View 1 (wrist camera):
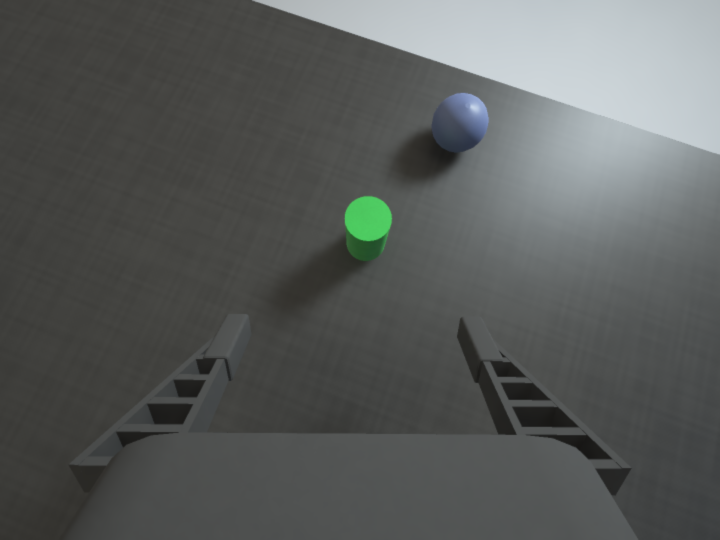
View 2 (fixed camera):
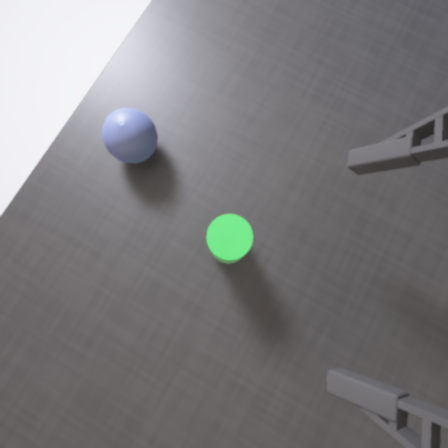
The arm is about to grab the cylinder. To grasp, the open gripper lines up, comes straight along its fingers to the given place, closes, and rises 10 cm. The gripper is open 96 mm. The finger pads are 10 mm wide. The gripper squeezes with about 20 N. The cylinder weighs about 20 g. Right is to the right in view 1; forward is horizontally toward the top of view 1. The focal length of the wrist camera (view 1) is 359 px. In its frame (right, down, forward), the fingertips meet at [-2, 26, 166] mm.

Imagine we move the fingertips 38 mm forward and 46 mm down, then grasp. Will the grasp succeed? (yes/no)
no

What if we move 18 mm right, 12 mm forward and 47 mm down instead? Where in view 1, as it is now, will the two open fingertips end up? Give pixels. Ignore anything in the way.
[303, 309] and [464, 311]

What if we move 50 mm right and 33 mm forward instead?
[360, 256] and [557, 258]

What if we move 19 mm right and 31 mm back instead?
[288, 395] and [503, 397]

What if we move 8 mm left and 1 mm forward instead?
[233, 322] and [440, 325]

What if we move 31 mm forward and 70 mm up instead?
[187, 201] and [520, 206]
